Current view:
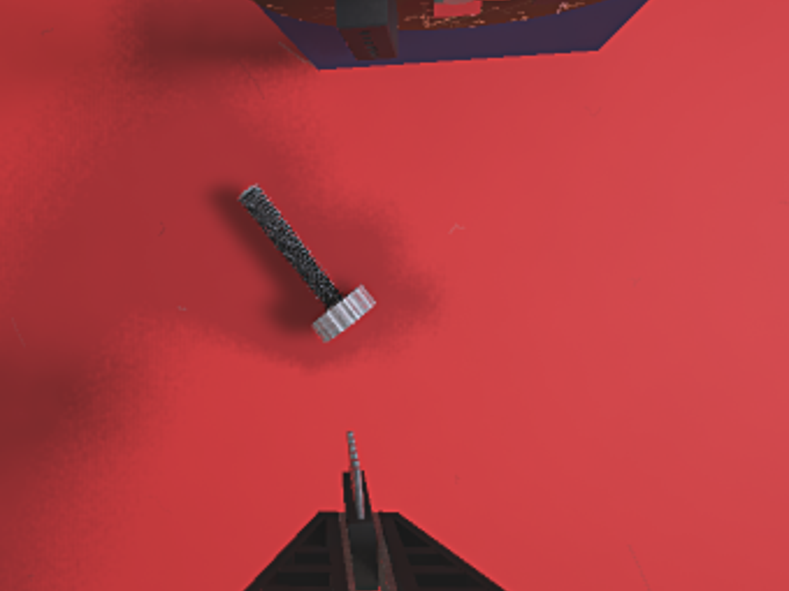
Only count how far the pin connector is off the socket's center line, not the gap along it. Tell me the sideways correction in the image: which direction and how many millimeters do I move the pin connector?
Right, 4.9 mm
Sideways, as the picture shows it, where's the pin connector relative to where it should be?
Too far left
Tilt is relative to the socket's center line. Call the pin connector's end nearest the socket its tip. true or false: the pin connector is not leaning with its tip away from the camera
true
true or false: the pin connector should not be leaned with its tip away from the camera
false
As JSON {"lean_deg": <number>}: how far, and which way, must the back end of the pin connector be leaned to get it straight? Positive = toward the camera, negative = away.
{"lean_deg": 2}
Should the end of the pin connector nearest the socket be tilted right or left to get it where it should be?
right
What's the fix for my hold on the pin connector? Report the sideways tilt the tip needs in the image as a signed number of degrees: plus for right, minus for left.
3°
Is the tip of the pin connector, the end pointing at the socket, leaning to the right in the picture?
No
